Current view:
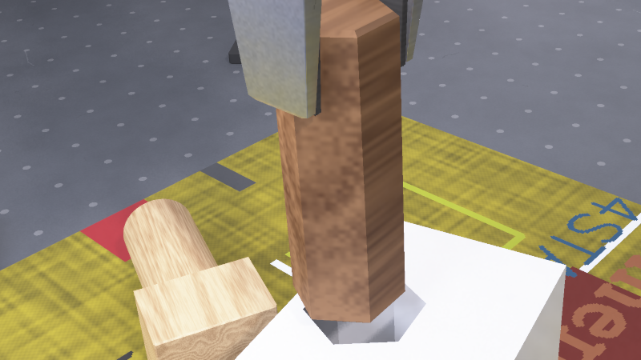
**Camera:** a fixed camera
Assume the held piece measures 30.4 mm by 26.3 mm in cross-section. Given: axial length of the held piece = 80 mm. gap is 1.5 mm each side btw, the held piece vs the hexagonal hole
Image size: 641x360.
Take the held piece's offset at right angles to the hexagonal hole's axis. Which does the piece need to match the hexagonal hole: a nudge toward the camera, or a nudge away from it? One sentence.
It needs a nudge away from the camera.
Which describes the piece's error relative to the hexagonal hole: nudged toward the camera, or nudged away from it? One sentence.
It's nudged toward the camera.
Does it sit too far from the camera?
No.
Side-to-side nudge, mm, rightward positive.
4 mm
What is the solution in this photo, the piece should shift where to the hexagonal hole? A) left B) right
B
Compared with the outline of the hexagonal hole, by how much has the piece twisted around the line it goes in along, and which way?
Clockwise, 9°.
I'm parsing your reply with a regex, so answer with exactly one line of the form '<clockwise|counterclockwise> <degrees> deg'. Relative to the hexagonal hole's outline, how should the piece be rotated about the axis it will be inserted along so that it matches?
counterclockwise 9 deg
